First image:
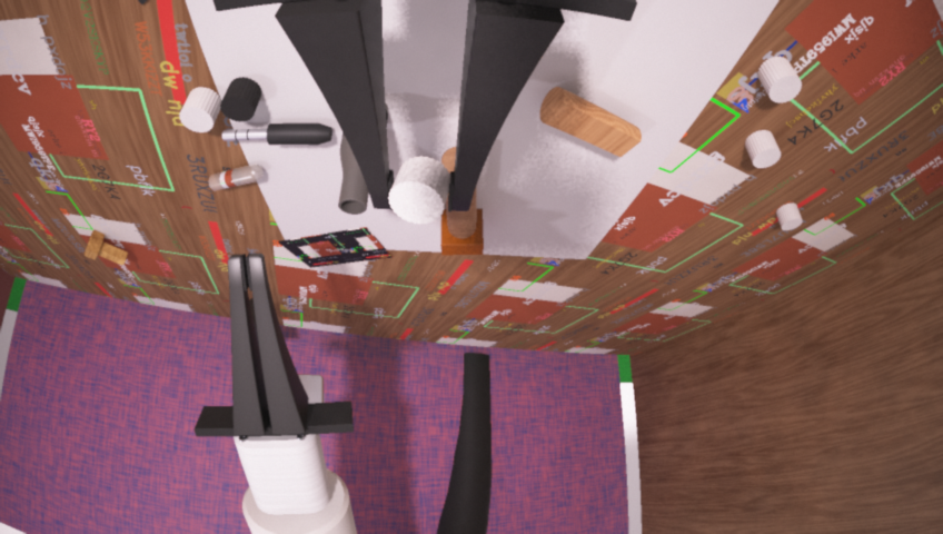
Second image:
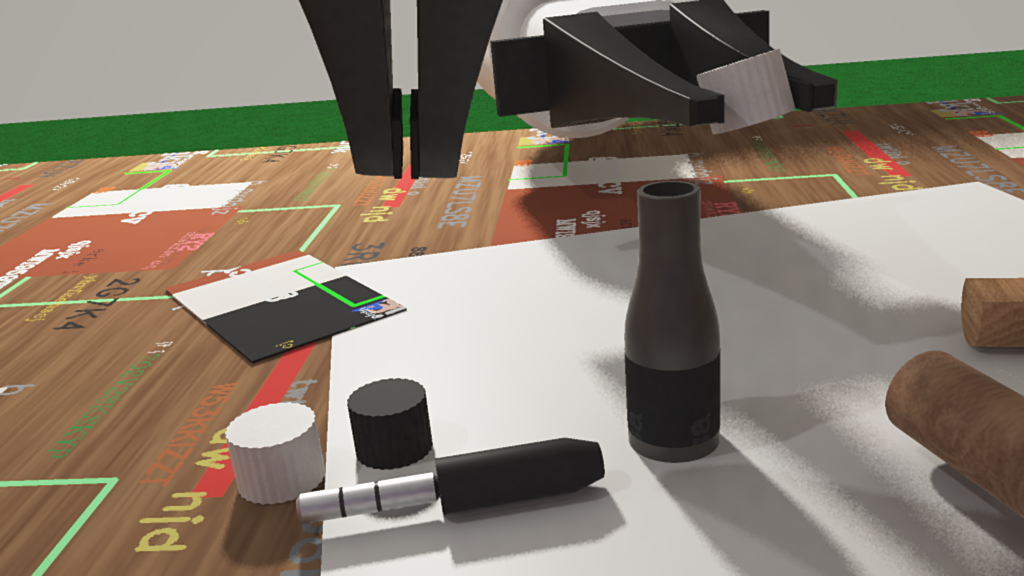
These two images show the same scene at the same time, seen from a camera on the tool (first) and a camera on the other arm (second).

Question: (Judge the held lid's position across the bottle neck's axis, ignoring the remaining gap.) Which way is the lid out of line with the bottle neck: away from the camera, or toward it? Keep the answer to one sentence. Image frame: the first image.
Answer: It is out of line toward the camera.
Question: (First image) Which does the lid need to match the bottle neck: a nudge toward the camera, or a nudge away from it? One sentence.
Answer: It needs a nudge away from the camera.
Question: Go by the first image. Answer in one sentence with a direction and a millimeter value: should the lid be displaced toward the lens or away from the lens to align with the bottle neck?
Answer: It should be displaced 33.8 mm away from the lens.
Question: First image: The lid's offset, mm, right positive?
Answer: 28.6 mm
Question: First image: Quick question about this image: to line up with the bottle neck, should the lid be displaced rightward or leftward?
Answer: It should be displaced leftward.
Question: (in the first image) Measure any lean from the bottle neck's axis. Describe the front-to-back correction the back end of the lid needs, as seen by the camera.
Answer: Leaning away from the camera
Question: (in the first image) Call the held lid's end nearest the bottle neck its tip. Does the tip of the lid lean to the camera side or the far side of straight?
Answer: It leans to the far side, by 13°.
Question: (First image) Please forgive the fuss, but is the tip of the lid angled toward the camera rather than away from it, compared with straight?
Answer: No
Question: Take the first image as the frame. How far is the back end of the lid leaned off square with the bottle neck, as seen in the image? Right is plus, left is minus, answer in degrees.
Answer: -12°
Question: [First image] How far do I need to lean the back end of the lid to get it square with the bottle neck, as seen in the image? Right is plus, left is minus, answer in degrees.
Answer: 12°
